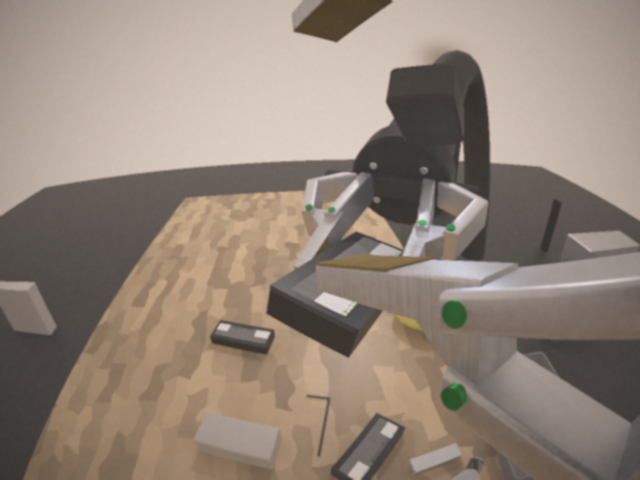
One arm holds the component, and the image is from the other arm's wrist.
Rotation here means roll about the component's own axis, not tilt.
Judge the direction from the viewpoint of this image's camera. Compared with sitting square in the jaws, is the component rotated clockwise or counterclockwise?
clockwise
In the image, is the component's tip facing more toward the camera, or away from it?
toward
